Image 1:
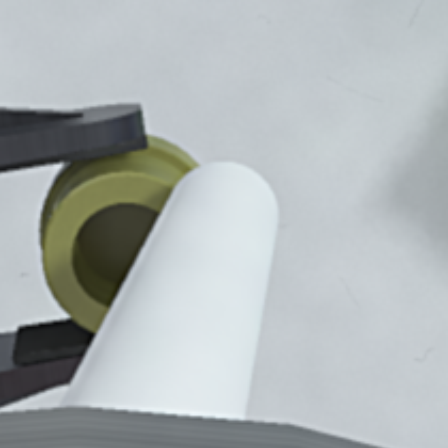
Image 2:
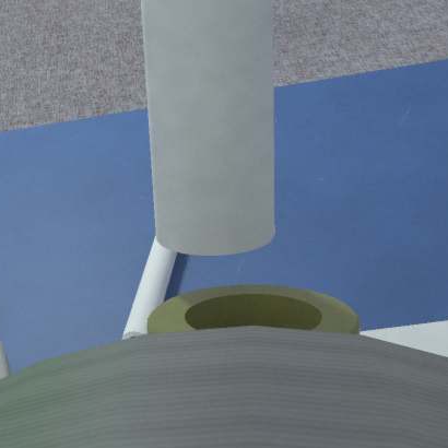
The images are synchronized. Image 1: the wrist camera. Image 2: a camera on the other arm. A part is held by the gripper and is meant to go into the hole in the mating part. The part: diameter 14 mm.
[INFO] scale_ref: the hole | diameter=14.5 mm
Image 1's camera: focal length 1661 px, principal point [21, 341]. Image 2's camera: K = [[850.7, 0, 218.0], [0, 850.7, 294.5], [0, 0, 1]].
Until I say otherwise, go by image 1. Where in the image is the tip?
[222, 216]
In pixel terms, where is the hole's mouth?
[126, 257]
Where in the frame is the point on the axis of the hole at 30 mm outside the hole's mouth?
[120, 314]
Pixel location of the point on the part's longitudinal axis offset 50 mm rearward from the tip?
[188, 314]
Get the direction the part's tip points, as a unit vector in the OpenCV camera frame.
[0.18, -0.26, 0.95]
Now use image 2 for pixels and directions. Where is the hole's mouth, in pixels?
[253, 315]
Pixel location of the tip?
[215, 234]
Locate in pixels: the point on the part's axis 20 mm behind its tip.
[209, 60]
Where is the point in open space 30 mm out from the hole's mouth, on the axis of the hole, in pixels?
[253, 15]
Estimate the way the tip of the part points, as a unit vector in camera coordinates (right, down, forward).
[0.03, 0.92, 0.40]
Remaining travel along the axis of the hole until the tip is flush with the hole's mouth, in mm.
5.5 mm
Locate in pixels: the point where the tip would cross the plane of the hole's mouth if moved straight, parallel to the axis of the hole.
[215, 278]
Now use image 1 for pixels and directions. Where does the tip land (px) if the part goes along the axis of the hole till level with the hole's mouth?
[221, 208]
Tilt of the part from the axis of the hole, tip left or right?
Right
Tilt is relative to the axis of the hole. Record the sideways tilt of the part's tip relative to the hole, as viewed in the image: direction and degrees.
Right, 5.5°
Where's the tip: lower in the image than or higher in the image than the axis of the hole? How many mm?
Higher, 6.6 mm
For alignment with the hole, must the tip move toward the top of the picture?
No
